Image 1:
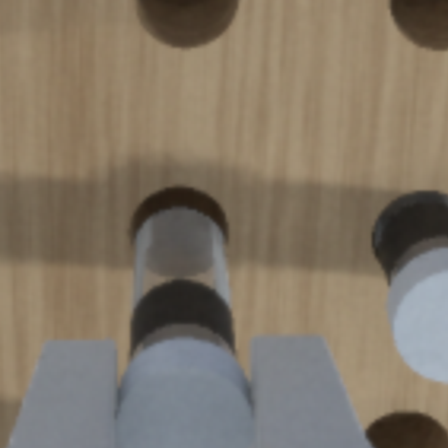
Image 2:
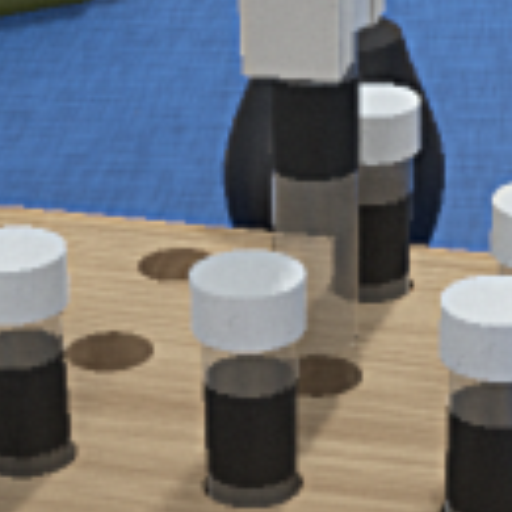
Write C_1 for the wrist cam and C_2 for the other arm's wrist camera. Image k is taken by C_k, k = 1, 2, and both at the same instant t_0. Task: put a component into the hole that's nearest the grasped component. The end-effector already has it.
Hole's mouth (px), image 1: (178, 233)
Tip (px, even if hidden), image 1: (179, 248)
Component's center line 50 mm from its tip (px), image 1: (184, 420)
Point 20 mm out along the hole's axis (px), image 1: (180, 290)
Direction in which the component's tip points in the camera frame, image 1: [0.12, -0.38, 0.92]
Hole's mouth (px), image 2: (317, 375)
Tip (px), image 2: (317, 339)
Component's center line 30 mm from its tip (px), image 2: (314, 132)
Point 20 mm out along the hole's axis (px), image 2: (315, 242)
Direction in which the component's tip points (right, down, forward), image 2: [0.03, 0.86, 0.51]
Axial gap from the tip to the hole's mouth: 5.6 mm
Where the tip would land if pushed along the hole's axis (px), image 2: (317, 375)
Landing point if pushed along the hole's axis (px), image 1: (178, 233)
